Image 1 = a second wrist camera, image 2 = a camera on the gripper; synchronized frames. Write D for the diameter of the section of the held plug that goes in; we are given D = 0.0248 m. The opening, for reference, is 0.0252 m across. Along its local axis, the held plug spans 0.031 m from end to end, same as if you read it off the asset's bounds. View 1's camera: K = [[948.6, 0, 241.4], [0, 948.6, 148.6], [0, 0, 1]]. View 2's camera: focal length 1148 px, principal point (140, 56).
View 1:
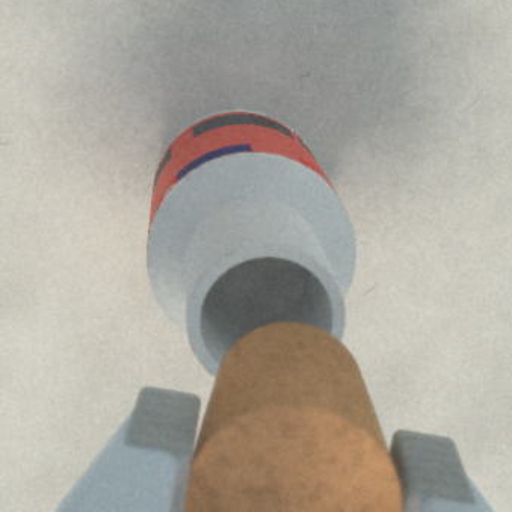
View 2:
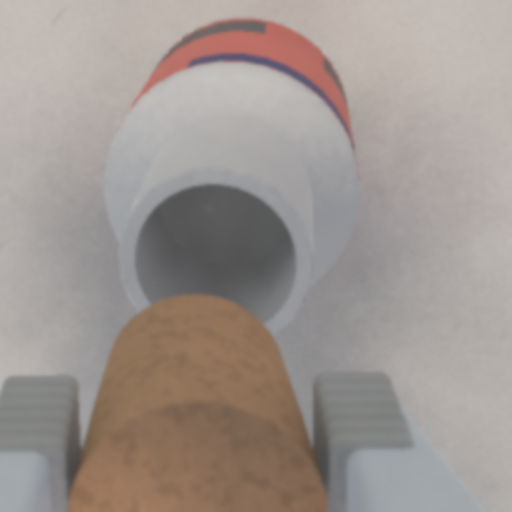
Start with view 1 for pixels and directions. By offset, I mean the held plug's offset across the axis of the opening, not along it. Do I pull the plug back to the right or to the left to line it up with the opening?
left
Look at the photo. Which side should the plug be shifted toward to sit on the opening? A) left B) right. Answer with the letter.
A
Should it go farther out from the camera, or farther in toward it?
Farther out from the camera, 2.3 mm.
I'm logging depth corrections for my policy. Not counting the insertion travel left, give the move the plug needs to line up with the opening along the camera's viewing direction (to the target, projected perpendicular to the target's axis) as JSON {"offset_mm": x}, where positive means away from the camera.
{"offset_mm": 2.3}
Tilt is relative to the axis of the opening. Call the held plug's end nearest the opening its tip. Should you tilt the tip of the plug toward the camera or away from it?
toward
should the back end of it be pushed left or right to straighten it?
right
